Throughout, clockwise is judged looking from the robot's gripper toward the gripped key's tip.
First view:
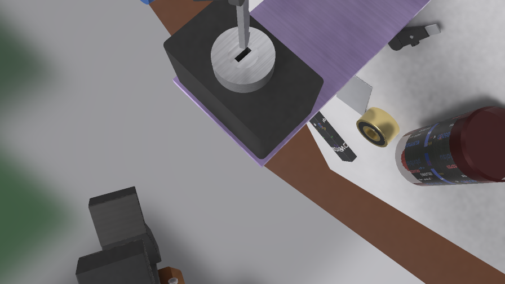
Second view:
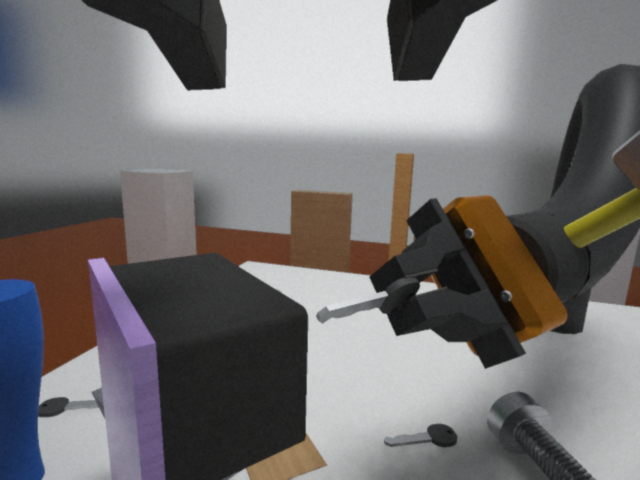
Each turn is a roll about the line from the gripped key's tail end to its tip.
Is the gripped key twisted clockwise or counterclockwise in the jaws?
Clockwise
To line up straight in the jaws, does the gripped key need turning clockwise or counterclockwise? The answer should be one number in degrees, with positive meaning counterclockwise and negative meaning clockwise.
+18
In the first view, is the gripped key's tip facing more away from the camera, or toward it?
Away
